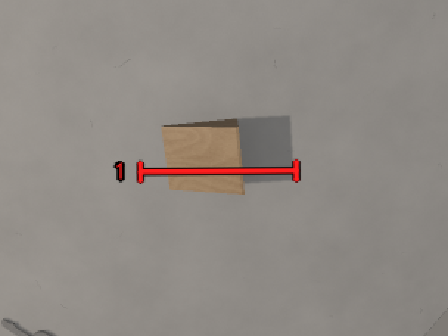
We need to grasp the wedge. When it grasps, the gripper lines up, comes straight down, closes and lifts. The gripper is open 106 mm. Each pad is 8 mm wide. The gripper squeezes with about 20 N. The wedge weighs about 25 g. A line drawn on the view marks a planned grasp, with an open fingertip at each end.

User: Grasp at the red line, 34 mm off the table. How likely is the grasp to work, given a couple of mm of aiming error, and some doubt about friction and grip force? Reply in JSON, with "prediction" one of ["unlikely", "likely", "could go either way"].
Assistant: {"prediction": "unlikely"}
